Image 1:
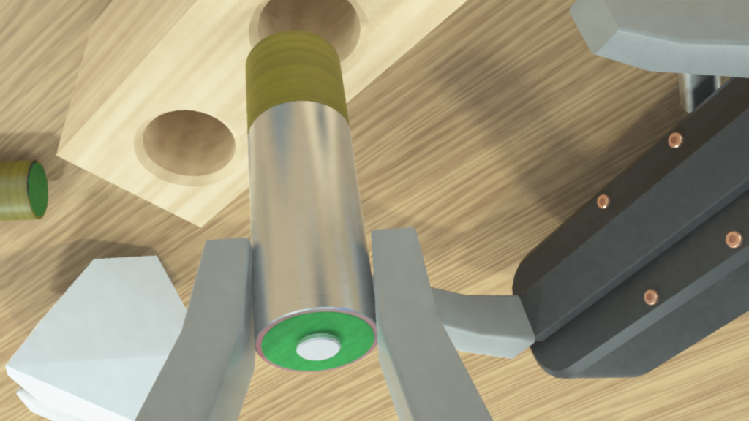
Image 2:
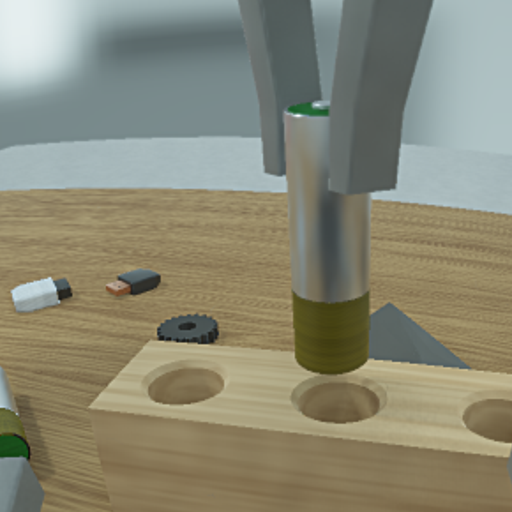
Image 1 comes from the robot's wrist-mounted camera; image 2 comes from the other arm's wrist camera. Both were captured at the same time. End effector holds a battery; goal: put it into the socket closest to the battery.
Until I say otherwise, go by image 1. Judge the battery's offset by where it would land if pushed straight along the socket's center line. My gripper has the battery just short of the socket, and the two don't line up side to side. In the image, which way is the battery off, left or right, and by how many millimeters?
Left, 3.9 mm

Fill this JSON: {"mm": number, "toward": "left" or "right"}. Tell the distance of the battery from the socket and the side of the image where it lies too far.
{"mm": 3.9, "toward": "left"}

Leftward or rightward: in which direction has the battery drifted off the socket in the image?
Leftward

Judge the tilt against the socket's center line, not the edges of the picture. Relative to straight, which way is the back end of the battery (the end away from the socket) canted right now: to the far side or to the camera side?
Far side

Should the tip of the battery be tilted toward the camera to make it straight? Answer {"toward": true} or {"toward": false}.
{"toward": false}

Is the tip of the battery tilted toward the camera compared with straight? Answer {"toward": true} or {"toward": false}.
{"toward": true}

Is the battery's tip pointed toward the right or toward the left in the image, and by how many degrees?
Toward the left, 3°

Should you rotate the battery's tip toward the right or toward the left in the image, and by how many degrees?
Toward the right, 3°
